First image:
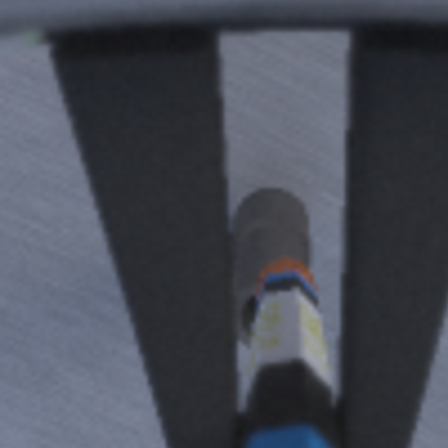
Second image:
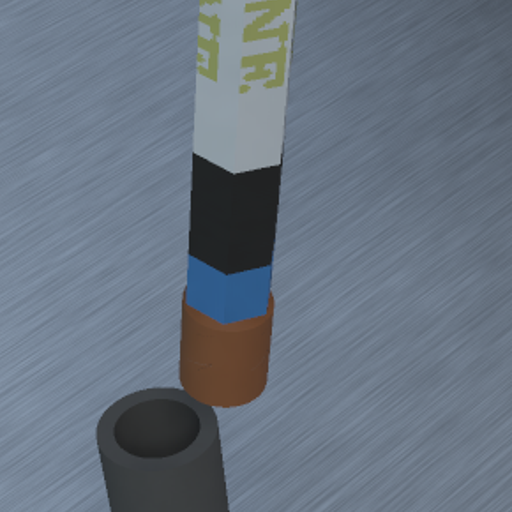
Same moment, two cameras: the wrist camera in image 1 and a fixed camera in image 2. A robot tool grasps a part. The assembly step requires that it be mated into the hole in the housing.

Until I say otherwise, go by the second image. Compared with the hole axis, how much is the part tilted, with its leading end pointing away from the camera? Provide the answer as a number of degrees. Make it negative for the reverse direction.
3
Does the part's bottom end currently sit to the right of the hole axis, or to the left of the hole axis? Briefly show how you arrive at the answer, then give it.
Leading end at (222, 382), hole at (157, 428)
Gap along the axis ≈ 13.1 mm
Pushed straight in, it lands at (232, 460)
Its miss has a component of 69.9 px to the right
Scale that way ≈ 7.98 px/mm
Offset = 69.9 / 7.98 = 8.8 mm
Answer: Right
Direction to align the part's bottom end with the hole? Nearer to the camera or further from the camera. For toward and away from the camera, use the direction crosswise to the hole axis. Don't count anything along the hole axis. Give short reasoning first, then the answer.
The second image: leading end at (222, 382), hole at (157, 428)
The first image: leading end at (286, 284), hole at (267, 317)
Let g be the gap along the axis, d the offset away from the second image's camera, and s the offset to the right in the second image
s ≈ 8.8 mm
In the second image it looks 4.3 mm out along the axis: 0.73 g + 0.68 d - 0.02 s = 4.3
In the first image it looks 3.1 mm across the axis (right is positive): -0.9 d - 0.43 s = 3.1
Solving: g = 13.3 mm, d = -7.6 mm
Answer: Further
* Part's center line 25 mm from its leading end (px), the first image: (286, 308)
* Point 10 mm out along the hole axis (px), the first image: (267, 333)
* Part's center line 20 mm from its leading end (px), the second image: (231, 252)
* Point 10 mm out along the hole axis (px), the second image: (147, 369)
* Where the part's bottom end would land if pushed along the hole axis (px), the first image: (285, 265)
